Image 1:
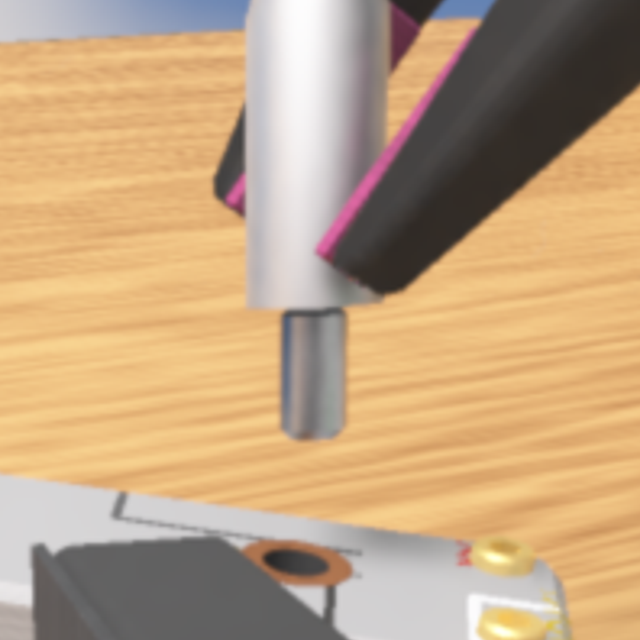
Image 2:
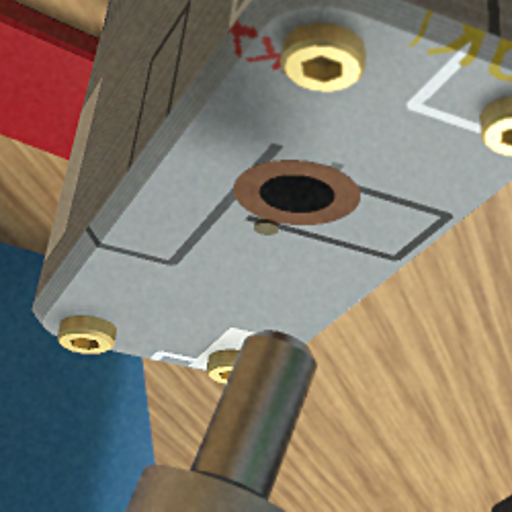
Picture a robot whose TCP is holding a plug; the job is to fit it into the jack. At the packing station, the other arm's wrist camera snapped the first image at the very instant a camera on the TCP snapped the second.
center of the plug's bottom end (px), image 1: [312, 438]
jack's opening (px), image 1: [295, 562]
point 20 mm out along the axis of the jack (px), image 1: [337, 341]
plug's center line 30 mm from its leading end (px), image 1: [316, 64]
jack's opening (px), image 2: [297, 193]
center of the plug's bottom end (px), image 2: [285, 342]
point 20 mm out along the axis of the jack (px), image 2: [271, 461]
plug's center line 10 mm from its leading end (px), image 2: [229, 485]
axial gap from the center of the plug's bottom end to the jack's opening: 11.6 mm
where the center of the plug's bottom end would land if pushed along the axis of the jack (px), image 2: [298, 198]
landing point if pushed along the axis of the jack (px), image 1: [289, 563]
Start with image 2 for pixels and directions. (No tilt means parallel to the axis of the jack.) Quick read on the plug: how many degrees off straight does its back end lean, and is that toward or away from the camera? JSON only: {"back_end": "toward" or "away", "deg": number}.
{"back_end": "away", "deg": 4}
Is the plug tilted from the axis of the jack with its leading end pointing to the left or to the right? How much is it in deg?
right, 16°
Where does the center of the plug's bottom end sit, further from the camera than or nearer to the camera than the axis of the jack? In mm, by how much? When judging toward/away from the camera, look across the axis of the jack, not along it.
further, 0.6 mm
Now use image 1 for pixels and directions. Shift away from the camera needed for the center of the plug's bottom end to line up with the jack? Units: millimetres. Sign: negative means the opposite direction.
0.4
